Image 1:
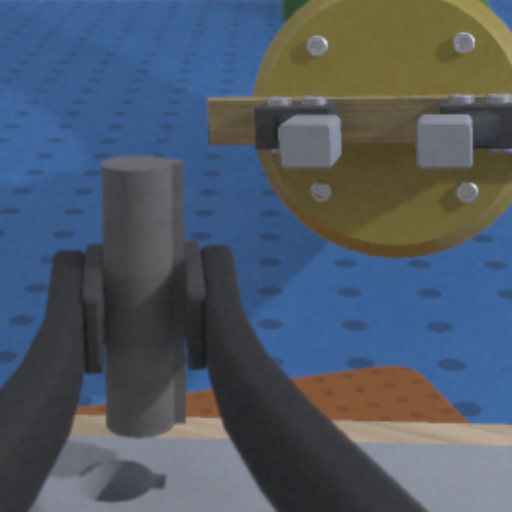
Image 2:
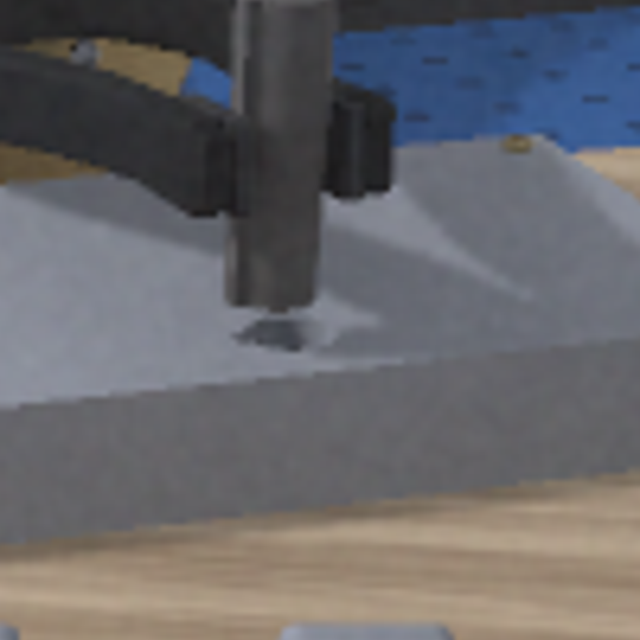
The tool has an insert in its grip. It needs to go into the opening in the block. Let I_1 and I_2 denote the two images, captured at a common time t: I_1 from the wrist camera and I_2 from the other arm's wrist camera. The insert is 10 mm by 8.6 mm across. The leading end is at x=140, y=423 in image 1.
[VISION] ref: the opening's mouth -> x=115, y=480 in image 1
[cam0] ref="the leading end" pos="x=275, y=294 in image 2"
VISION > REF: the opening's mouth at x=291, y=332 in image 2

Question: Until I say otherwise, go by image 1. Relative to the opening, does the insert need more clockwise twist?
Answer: Yes.
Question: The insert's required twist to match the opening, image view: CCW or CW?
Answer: CW
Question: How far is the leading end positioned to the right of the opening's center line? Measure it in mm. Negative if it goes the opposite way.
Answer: +3.3
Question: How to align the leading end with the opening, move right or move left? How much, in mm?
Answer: Left, 3.3 mm
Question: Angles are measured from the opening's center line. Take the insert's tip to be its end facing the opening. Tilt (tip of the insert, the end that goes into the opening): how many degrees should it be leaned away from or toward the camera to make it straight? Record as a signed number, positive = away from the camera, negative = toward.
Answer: 5°
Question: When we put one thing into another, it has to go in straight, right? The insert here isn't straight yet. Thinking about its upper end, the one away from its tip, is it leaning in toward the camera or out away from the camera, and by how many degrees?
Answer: Out away from the camera, 5 degrees.
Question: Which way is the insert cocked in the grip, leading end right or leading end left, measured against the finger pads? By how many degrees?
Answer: Left, 1°
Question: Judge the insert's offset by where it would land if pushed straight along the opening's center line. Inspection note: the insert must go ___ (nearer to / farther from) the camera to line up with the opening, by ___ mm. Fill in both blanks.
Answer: Nearer to, 2.7 mm
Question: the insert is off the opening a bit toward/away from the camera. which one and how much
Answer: away, 2.7 mm
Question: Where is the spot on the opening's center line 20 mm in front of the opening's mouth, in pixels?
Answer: x=110, y=330
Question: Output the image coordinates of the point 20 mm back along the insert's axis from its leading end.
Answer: x=137, y=268
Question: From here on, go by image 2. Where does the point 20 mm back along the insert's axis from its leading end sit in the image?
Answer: x=285, y=117
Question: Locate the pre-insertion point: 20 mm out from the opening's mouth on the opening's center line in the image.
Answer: x=296, y=157
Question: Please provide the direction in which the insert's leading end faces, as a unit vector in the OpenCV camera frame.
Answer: [0.04, 0.87, 0.49]
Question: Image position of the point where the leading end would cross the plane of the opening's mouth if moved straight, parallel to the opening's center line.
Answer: x=273, y=346
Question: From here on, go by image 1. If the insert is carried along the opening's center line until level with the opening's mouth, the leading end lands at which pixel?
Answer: x=141, y=467
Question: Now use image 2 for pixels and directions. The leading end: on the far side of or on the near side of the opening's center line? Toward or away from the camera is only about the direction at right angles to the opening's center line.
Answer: Near side
